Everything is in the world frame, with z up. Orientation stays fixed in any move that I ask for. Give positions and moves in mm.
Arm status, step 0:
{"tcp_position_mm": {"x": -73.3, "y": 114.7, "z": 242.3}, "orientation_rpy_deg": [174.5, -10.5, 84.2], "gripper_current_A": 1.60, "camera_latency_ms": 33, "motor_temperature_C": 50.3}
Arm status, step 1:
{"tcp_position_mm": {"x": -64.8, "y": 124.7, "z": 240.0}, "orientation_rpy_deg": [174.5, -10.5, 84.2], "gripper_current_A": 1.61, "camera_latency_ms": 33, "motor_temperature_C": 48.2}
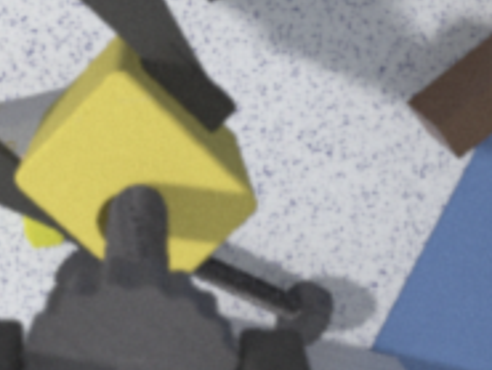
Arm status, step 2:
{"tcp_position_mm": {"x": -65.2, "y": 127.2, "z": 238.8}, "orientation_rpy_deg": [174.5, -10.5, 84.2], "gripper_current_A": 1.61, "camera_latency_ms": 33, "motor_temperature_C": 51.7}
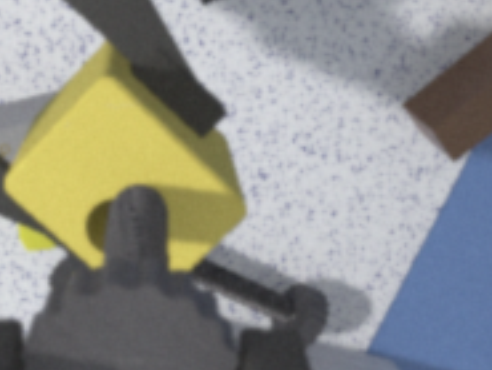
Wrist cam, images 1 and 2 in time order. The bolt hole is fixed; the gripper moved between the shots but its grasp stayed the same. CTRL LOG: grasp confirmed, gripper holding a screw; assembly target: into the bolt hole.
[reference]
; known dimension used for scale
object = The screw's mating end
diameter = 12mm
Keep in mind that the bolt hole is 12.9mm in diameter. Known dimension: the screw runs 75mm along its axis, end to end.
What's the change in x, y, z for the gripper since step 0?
{"x": 8.1, "y": 12.5, "z": -3.5}
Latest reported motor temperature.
51.7 C
